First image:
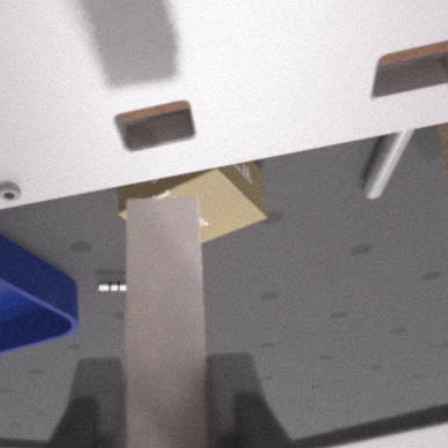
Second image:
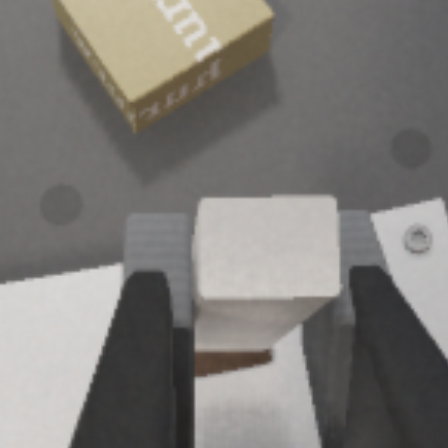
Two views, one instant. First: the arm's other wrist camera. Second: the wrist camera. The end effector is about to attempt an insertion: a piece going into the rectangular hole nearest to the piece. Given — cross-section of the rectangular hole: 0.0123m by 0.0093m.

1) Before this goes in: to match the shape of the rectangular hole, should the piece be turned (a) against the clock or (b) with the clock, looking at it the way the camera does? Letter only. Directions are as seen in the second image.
a
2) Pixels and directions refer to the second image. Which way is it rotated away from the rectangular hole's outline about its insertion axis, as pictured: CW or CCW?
CW
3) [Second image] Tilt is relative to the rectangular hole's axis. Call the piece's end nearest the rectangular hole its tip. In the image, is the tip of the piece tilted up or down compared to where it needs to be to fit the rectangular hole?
up
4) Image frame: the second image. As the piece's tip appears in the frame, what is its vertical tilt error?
Tip tilted up
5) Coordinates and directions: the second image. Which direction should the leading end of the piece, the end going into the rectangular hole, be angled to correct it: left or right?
right
